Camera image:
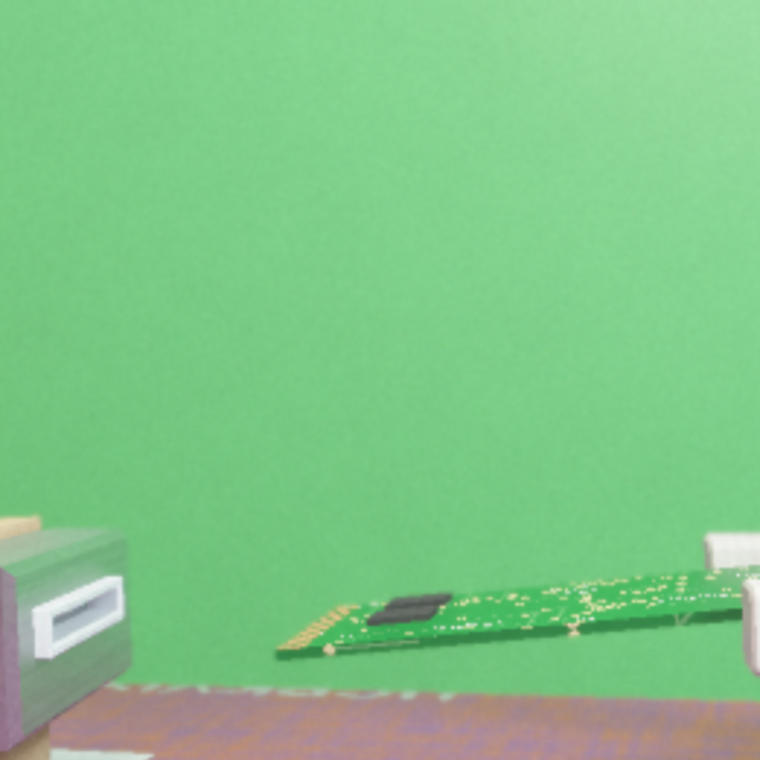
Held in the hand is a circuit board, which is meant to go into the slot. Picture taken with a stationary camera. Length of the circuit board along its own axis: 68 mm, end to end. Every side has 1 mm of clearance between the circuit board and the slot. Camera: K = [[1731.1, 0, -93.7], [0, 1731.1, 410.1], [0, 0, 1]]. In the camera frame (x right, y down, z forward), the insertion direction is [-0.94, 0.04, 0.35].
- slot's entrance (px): (89, 614)
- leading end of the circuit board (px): (308, 632)
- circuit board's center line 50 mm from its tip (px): (668, 598)
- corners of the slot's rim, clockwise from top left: (53, 620), (120, 588), (121, 609), (54, 645)
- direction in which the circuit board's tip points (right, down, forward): [-0.89, 0.15, 0.43]
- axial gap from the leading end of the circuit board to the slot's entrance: 34 mm
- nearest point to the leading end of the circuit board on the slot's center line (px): (309, 613)
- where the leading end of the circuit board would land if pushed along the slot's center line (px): (87, 632)
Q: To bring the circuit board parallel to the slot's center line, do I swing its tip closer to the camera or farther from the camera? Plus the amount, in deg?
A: closer, 6.5 deg
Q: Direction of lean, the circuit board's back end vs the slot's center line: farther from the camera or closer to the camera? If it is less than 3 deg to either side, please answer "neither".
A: closer
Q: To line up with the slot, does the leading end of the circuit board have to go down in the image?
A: no
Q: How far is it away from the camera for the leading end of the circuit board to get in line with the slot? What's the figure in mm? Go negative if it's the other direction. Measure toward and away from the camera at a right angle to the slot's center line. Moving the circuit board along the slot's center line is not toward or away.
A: 2
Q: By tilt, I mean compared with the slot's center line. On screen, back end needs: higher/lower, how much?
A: Lower, 5.4°
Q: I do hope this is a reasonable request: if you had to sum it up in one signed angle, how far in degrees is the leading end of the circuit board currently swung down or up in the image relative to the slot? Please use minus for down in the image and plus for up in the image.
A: -5.4°
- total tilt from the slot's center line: 8.4 deg
